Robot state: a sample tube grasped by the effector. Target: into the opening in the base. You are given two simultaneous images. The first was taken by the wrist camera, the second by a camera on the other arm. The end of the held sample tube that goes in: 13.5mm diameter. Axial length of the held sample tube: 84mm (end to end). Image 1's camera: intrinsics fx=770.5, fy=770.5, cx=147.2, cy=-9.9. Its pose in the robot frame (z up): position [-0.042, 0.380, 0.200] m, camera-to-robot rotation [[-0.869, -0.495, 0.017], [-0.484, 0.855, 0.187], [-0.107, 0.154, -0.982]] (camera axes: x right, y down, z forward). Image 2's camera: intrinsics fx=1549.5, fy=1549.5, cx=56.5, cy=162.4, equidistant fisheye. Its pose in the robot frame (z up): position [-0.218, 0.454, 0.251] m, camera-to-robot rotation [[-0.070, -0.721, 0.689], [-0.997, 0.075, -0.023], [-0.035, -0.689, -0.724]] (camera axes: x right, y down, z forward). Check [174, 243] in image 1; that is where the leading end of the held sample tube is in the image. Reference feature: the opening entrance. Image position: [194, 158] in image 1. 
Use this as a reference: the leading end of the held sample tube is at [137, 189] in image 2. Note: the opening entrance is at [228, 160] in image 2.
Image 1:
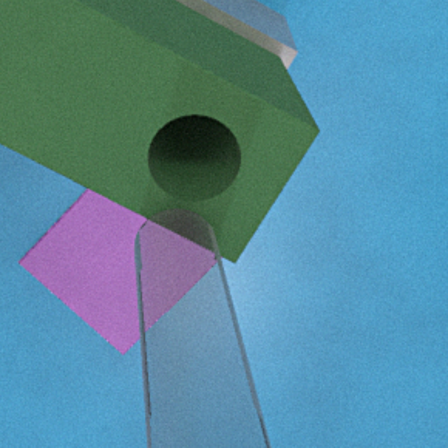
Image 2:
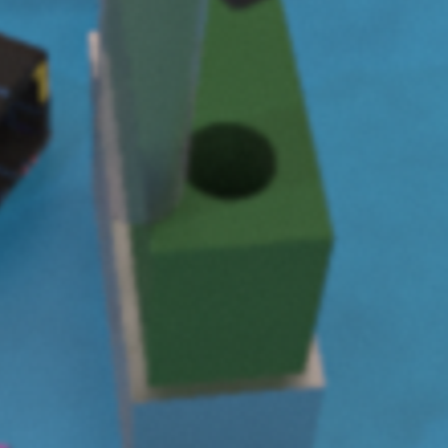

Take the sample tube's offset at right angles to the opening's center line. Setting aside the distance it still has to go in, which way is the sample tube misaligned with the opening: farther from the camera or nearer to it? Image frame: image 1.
Farther
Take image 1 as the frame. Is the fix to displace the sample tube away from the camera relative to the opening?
No
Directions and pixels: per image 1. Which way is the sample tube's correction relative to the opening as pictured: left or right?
Right
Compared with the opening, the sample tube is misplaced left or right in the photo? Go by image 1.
Left
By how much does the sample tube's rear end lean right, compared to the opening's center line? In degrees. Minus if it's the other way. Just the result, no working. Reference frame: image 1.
+4
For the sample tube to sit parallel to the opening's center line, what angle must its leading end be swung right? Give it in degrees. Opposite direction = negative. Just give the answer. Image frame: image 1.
+4
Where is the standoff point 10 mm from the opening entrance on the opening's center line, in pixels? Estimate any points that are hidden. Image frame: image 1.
[197, 187]
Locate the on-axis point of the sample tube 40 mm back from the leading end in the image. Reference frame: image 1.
[205, 431]
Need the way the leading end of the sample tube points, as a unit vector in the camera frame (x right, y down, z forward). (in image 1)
[-0.05, -0.21, 0.98]
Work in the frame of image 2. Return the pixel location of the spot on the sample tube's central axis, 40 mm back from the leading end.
[151, 17]
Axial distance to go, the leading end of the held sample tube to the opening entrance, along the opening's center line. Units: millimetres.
0.5 mm
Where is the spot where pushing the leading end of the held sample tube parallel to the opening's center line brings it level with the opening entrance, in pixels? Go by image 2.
[136, 191]
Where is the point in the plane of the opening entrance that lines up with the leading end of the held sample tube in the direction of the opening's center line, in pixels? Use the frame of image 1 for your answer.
[174, 241]
